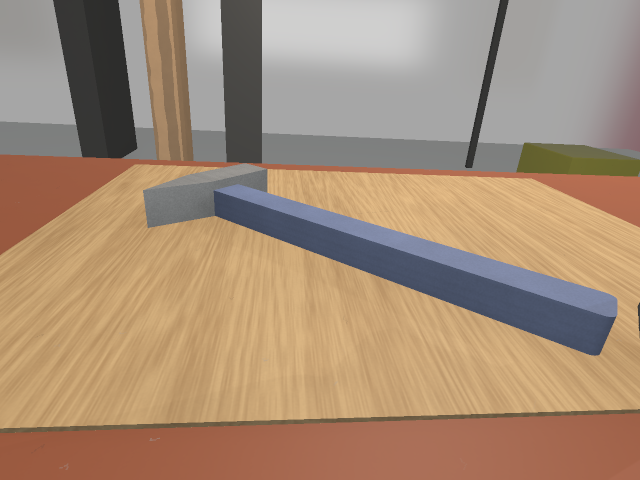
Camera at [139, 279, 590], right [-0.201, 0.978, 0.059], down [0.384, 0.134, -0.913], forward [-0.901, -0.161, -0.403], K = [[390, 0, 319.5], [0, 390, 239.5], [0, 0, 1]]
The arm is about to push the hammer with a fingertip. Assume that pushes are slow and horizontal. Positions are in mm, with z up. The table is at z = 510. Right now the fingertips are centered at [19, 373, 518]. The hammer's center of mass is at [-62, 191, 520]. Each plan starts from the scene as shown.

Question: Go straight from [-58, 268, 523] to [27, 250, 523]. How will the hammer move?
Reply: It slides, and turns clockwise by about 40° (seen from above).

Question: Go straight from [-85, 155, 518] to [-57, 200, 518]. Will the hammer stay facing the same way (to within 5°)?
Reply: Yes.

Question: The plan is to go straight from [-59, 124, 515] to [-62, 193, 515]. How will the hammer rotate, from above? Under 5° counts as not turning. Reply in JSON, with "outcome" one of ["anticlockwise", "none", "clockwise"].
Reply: {"outcome": "none"}

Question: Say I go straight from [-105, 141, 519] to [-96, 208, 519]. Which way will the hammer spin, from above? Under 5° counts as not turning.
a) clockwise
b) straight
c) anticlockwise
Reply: a

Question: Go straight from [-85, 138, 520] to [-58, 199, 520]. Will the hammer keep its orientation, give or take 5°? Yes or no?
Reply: Yes

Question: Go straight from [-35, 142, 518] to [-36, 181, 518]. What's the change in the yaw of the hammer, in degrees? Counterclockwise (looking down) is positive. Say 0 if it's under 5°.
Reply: 31

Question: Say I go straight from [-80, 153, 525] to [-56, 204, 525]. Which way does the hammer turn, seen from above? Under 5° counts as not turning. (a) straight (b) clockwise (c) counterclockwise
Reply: a
